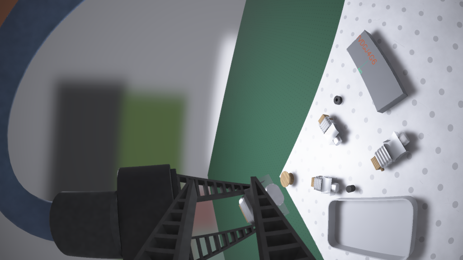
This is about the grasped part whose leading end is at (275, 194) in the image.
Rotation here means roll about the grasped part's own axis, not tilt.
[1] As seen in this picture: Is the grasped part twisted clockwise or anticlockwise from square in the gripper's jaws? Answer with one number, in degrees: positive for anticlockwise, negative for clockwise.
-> 12
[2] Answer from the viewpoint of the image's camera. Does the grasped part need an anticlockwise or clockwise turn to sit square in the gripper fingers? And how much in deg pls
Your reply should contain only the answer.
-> Clockwise, 12°
